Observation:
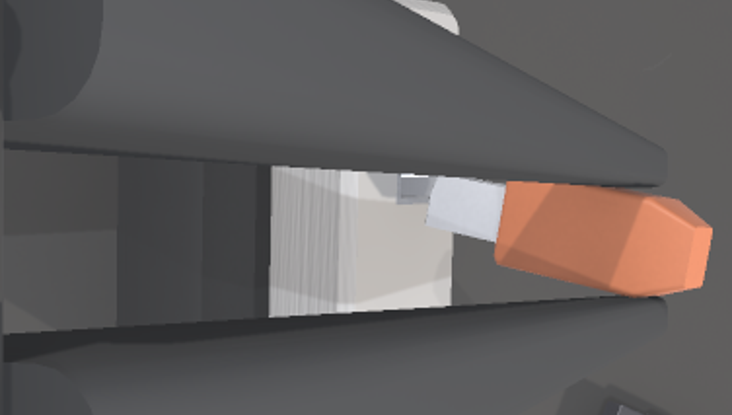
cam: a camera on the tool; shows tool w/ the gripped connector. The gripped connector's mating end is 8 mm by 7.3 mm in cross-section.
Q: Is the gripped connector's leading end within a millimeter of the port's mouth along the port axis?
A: no
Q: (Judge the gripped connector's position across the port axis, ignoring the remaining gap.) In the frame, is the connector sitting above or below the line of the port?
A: Below
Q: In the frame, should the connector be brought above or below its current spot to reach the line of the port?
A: Above
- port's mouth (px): (419, 169)
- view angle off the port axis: 54.3°
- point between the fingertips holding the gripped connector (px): (642, 241)
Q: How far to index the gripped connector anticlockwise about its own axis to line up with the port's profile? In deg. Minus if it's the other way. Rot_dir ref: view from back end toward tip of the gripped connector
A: 3.2
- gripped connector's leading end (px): (444, 199)
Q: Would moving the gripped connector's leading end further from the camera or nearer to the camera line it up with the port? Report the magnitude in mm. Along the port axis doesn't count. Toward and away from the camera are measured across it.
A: 0 mm
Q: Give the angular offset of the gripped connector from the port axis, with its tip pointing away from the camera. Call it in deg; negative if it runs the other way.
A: -1.5
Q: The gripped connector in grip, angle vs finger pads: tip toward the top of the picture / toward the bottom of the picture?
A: up
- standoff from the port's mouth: 5 mm
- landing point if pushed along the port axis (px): (416, 197)
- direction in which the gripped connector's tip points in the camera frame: [-0.91, -0.20, 0.37]
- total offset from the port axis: 4 mm
